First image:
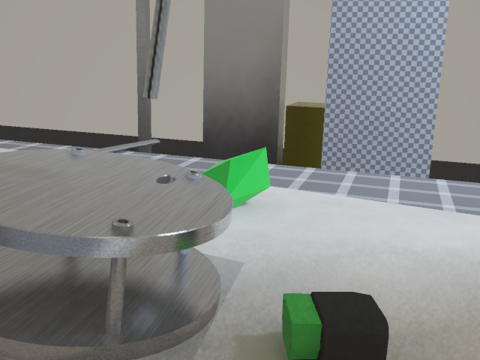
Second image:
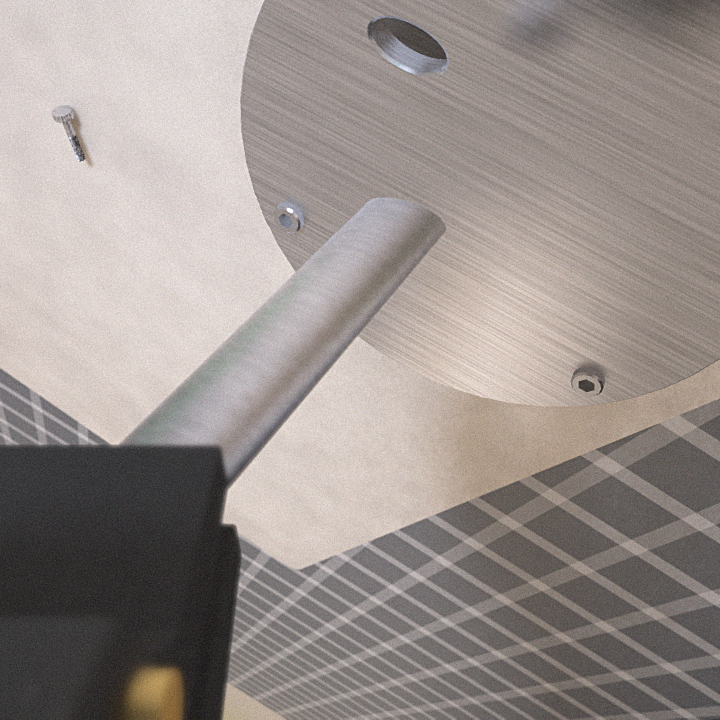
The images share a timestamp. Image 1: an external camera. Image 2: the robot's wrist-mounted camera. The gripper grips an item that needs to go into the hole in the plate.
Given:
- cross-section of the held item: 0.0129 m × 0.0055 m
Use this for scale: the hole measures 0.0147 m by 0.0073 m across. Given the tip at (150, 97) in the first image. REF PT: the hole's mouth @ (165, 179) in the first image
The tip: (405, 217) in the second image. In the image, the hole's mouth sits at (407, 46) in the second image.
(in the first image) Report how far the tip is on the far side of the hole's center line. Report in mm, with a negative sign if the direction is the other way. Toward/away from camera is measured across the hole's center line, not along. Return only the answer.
-13.9

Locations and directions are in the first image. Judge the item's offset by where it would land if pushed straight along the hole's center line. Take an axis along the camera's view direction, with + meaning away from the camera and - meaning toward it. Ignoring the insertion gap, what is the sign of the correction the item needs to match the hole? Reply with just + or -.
+

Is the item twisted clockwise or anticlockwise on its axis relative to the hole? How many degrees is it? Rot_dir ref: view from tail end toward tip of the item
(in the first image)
anticlockwise, 18 degrees

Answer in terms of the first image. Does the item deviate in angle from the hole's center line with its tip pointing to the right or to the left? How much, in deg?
left, 2 degrees

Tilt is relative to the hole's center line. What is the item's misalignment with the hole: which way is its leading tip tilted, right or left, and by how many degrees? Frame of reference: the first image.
Left, 2 degrees

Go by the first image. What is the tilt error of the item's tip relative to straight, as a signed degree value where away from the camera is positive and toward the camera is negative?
-4°

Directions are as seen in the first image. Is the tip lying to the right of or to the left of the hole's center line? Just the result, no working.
left

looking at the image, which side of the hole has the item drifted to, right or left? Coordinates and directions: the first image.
left

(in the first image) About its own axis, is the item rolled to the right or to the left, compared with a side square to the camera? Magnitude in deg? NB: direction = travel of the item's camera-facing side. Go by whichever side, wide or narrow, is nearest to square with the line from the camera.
left, 3 degrees
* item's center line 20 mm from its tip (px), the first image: (157, 44)
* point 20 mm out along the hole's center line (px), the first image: (170, 133)
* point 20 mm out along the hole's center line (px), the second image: (359, 95)
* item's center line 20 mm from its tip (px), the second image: (334, 292)
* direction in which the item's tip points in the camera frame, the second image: [0.49, -0.60, 0.63]
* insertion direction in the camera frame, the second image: [0.42, -0.65, 0.64]
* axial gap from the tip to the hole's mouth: 35.4 mm
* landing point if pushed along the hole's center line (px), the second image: (481, 111)
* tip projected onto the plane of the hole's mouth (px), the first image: (141, 186)
